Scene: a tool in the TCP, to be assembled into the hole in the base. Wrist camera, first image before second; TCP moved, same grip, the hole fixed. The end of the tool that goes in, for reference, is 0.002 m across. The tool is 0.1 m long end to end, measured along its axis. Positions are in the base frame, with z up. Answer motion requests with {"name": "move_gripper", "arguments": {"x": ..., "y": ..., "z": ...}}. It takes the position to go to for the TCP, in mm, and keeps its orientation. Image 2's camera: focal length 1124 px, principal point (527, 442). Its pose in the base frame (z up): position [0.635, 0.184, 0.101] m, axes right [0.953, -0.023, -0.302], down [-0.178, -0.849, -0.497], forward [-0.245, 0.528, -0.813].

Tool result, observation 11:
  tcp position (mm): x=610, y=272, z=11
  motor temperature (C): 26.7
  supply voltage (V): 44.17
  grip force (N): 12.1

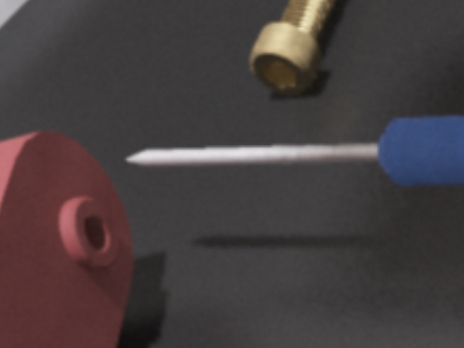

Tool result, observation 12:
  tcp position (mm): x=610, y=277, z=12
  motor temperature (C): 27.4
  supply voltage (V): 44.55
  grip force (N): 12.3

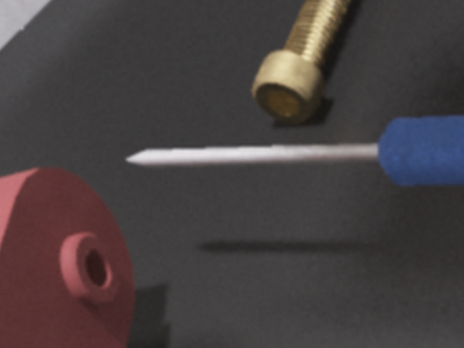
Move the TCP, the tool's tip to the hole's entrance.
{"name": "move_gripper", "arguments": {"x": 608, "y": 260, "z": 11}}
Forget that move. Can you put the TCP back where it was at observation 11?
{"name": "move_gripper", "arguments": {"x": 610, "y": 272, "z": 11}}
